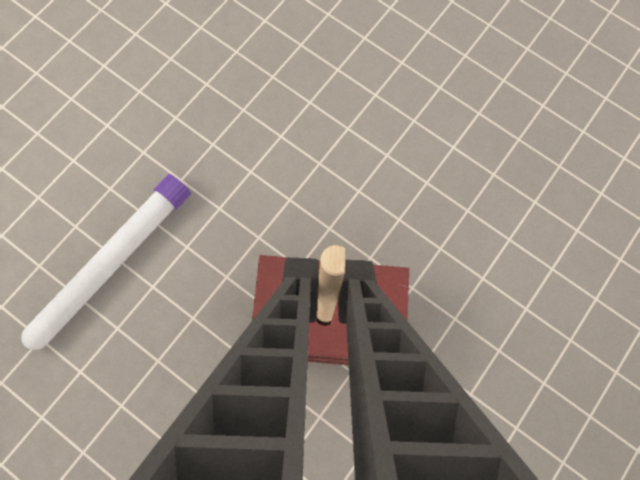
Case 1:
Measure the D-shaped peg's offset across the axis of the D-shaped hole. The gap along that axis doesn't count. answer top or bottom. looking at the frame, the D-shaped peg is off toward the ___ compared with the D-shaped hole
bottom
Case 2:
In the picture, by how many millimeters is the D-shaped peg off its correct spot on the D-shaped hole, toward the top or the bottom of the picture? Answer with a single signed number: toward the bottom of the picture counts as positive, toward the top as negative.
+1 mm
